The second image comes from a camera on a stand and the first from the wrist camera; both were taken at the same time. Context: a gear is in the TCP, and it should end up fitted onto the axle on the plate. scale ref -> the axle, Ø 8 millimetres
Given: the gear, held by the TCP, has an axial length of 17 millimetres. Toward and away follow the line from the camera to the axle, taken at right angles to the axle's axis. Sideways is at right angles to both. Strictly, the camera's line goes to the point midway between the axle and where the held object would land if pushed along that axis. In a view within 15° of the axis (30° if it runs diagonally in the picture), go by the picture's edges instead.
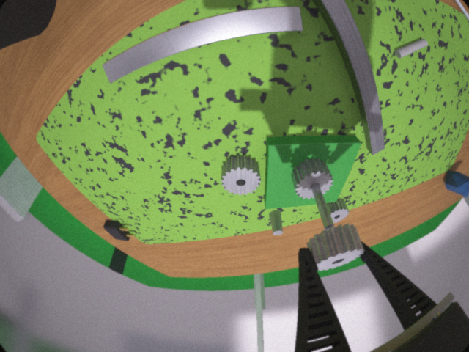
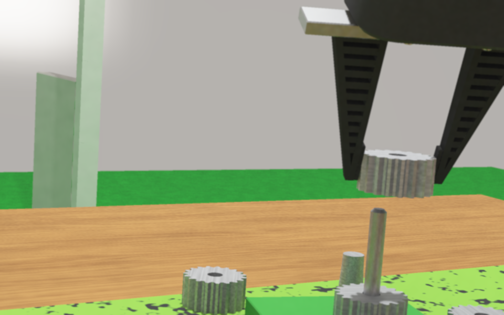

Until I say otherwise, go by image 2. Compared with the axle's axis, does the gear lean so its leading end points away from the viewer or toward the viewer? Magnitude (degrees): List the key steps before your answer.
If it were straight, the gear would be seen about 81° from end-on
It's seen about 81° from end-on
Its rear end leans 81 - 81 = 0°
Answer: 0°
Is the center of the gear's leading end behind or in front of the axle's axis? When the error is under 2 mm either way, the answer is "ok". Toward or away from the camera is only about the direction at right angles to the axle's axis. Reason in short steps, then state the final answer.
Image 2: leading end at [394, 191], axle at [379, 208]
Image 1: leading end at [331, 237], axle at [329, 229]
Let g be the gap along the axis, d the offset away from image 2's camera, and s the offset to the right in image 2
s ≈ 6.5 mm
In image 2 it looks 8.9 mm out along the axis: 0.98 g + 0.18 d = 8.9
In image 1 it looks -0.6 mm across the axis (right is positive): -0.79 d - 0.61 s = -0.6
Solving: g = 9.9 mm, d = -4.3 mm
Answer: In front
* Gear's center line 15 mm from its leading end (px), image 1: [337, 258]
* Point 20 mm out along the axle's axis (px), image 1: [337, 253]
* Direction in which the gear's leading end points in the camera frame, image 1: [0.00, -0.70, 0.72]
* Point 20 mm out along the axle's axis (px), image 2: [382, 167]
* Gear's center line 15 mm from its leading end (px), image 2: [397, 159]
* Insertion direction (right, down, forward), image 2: [-0.07, 0.99, 0.13]
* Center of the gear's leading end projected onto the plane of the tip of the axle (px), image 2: [392, 211]
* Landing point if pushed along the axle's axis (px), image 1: [327, 225]
